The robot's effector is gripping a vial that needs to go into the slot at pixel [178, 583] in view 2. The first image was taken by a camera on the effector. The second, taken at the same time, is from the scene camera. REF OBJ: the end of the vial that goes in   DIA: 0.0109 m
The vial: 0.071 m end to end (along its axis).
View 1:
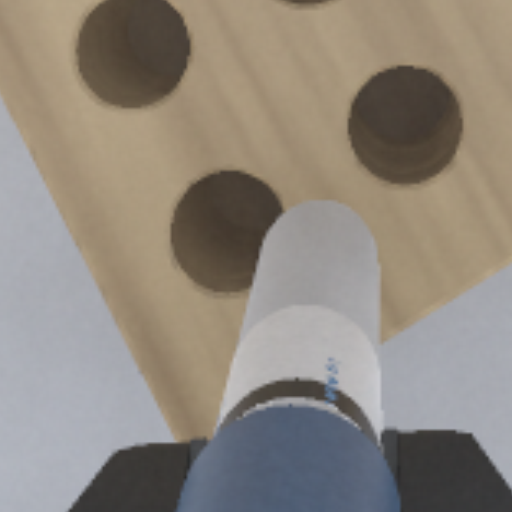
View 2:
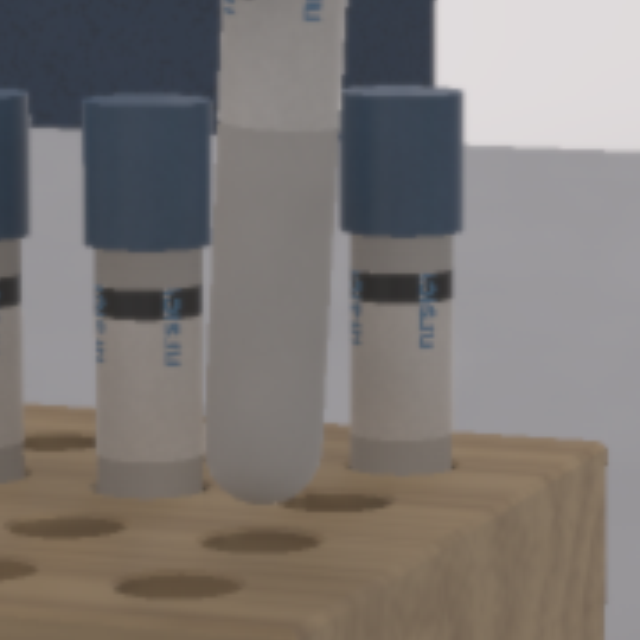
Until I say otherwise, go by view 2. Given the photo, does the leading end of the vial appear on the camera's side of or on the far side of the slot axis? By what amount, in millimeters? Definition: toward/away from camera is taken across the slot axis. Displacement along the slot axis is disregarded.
far side, 5.7 mm
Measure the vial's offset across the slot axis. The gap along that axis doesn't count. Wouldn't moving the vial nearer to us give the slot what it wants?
Yes
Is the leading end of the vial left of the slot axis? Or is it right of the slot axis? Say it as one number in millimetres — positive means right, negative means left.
7.5
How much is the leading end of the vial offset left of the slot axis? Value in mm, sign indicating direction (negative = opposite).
-7.5
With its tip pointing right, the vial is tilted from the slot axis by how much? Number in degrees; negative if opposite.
-3
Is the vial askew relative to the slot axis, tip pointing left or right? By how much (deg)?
left, 3°
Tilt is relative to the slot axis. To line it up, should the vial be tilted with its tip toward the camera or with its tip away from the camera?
Tilt it 2° with its tip toward the camera.
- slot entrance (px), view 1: (228, 232)
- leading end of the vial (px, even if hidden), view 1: (320, 246)
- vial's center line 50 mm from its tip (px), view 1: (294, 472)
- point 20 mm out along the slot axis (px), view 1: (203, 280)
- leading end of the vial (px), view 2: (260, 502)
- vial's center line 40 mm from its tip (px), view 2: (281, 69)
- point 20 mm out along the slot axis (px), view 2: (176, 365)
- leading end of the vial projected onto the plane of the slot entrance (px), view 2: (260, 569)
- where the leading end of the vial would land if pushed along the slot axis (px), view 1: (323, 232)
